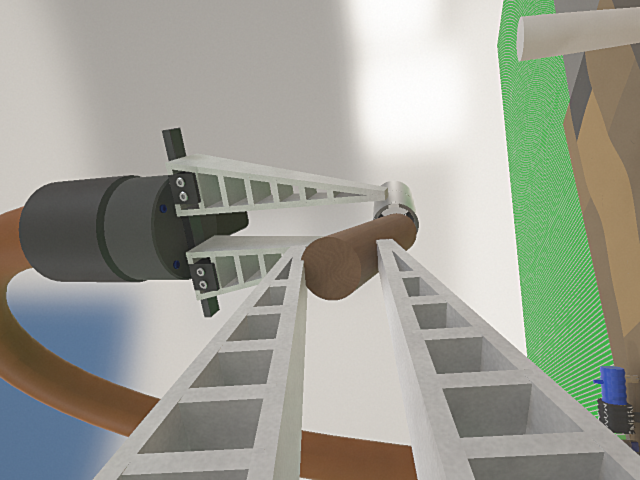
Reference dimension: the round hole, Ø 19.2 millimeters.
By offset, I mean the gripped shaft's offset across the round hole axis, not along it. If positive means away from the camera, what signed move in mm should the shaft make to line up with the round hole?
+2 mm
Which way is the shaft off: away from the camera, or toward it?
toward
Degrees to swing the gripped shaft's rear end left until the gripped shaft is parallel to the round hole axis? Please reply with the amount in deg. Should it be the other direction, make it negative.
-12
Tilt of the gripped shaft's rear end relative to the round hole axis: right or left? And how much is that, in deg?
Left, 12°
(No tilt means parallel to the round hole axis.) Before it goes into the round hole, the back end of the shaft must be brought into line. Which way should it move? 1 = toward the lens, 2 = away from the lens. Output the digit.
2
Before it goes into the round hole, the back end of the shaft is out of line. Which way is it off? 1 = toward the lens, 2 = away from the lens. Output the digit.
1
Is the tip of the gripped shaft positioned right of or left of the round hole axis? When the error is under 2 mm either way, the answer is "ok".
ok
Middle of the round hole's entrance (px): [395, 225]
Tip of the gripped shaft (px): [396, 233]
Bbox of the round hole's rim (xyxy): [376, 207, 415, 243]
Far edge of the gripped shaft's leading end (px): [397, 252]
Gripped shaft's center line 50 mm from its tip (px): [368, 248]
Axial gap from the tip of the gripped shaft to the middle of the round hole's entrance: 18 mm
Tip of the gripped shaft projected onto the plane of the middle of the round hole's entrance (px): [395, 221]
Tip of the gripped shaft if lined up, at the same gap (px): [396, 237]
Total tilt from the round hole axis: 18°
